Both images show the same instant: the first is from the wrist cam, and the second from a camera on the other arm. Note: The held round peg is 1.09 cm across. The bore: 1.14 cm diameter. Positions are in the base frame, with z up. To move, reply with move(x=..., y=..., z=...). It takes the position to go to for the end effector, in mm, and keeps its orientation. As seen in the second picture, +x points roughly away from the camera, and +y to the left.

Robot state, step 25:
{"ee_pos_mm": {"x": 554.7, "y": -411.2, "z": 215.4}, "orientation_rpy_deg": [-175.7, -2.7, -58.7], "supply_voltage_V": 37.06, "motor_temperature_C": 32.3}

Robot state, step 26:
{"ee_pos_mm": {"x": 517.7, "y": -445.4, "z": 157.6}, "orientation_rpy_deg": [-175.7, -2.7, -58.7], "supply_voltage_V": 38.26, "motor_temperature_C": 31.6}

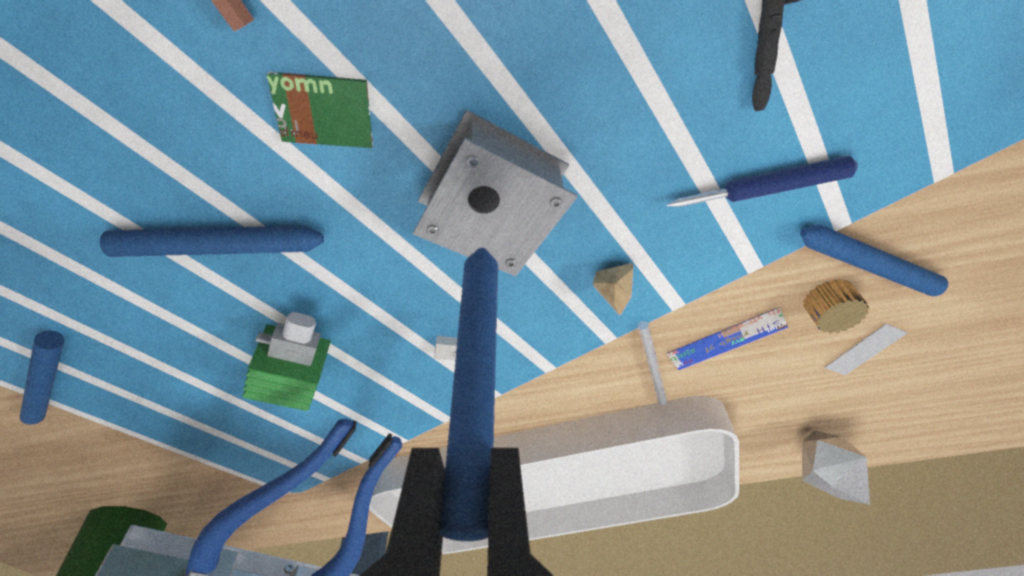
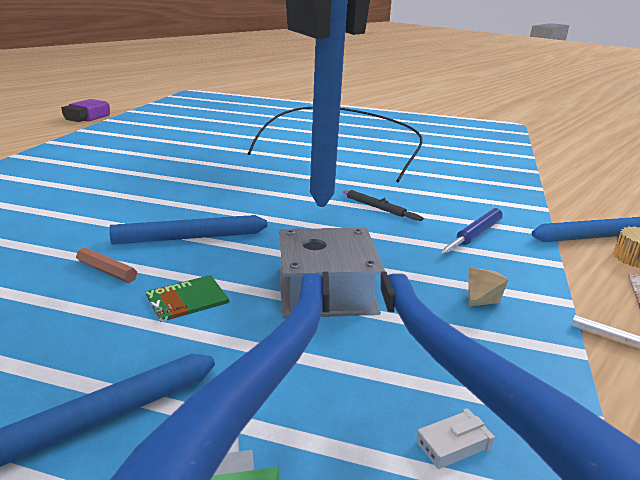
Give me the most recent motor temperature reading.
31.6 C
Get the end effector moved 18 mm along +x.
move(x=535.7, y=-445.4, z=157.6)
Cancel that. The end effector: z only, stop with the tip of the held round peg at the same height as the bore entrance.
move(x=517.7, y=-445.4, z=135.2)
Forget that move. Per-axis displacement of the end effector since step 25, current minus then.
{"x": -37.0, "y": -34.2, "z": -57.8}
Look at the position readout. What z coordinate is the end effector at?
157.6
